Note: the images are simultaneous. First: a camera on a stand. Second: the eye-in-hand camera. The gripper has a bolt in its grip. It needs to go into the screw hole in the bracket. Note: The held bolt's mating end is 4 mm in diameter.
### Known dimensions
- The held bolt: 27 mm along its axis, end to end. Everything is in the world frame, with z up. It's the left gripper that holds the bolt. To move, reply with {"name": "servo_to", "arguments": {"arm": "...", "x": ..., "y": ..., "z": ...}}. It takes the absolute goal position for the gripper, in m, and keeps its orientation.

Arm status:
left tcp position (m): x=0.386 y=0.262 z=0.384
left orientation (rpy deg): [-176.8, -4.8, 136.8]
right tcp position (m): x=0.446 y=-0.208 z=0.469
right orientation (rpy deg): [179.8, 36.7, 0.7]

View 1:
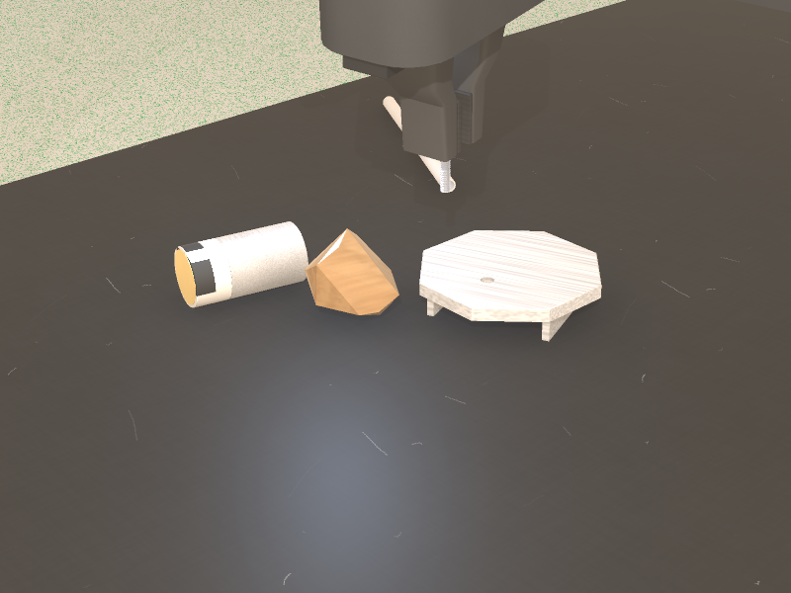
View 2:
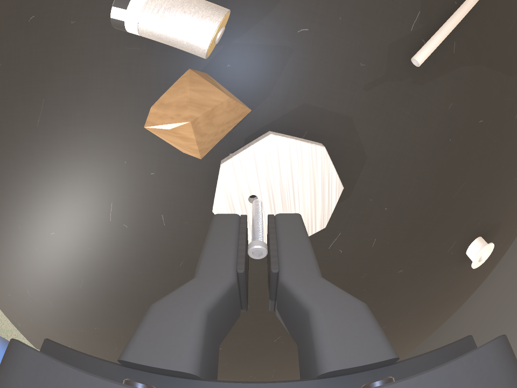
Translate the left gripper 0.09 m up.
{"name": "servo_to", "arguments": {"arm": "left", "x": 0.386, "y": 0.262, "z": 0.474}}
